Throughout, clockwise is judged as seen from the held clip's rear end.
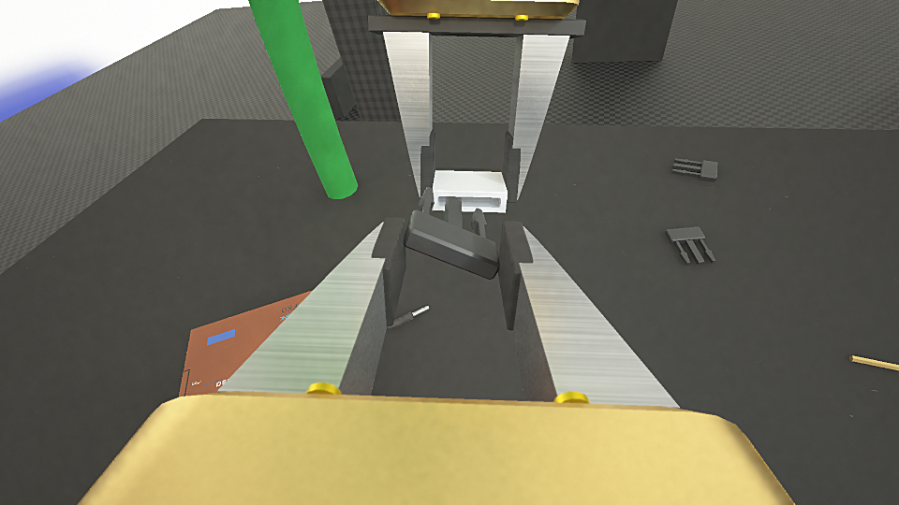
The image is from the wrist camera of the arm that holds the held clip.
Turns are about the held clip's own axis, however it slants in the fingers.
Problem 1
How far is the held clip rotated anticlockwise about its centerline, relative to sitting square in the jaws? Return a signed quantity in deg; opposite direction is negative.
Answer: -23
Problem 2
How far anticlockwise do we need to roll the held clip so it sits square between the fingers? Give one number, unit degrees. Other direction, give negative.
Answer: +23
